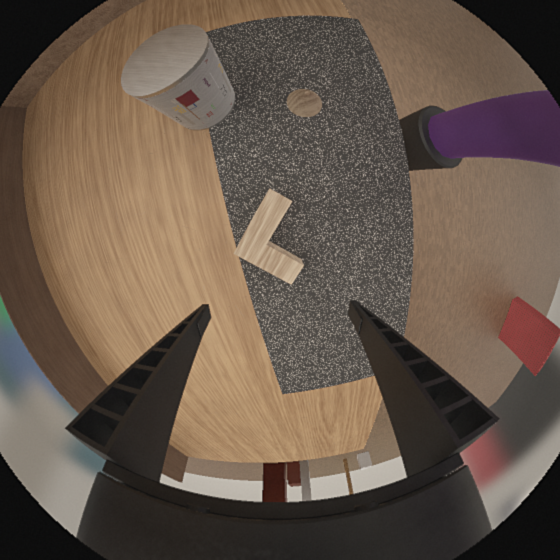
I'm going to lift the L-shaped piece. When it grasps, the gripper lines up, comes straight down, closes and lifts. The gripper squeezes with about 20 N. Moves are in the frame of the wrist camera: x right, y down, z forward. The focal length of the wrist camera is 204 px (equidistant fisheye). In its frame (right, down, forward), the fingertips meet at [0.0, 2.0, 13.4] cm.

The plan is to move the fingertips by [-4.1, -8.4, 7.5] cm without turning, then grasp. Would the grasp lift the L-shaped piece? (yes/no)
yes
